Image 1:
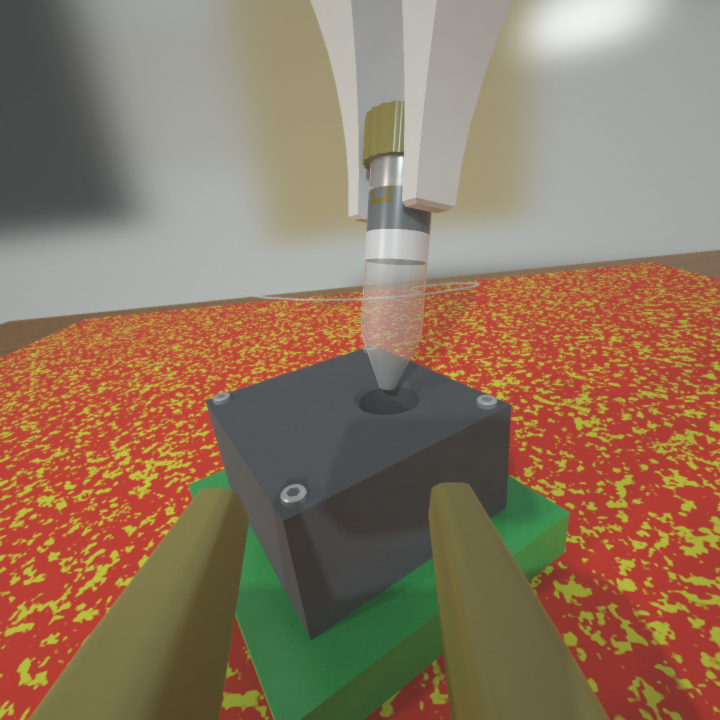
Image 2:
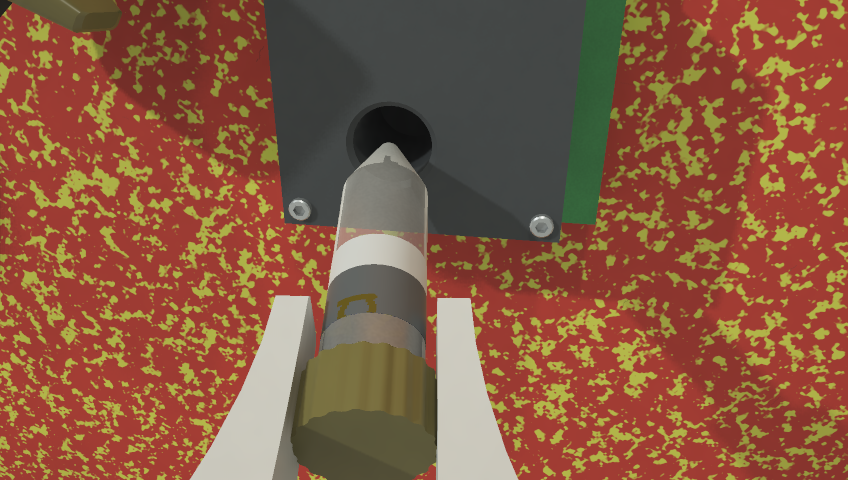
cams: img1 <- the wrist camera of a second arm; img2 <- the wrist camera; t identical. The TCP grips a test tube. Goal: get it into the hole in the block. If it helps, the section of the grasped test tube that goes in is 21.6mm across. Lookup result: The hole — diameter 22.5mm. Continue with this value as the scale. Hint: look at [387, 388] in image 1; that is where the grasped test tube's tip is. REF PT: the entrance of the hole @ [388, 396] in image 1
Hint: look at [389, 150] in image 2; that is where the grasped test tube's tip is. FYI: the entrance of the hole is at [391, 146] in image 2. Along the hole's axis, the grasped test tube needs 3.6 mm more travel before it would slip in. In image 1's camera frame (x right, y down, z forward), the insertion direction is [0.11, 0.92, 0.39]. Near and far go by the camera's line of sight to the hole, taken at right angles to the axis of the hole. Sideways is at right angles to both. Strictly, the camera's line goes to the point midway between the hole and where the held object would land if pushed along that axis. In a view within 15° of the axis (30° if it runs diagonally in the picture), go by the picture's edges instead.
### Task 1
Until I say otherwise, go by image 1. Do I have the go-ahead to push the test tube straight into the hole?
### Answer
No. Tilt the test tube's tail end 9° left and 15° toward the camera, pivoting on its tip. Then slide it straight in.
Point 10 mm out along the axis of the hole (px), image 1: [386, 371]
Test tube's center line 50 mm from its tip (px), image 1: [397, 246]
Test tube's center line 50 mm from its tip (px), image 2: [378, 285]
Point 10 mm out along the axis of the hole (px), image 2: [384, 160]
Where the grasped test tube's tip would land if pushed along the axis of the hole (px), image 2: [391, 146]
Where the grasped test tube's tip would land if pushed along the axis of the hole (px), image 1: [388, 396]

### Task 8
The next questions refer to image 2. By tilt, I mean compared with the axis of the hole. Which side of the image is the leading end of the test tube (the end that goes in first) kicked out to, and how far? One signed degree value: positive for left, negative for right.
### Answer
13°

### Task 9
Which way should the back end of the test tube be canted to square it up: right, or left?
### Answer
It should be canted left.
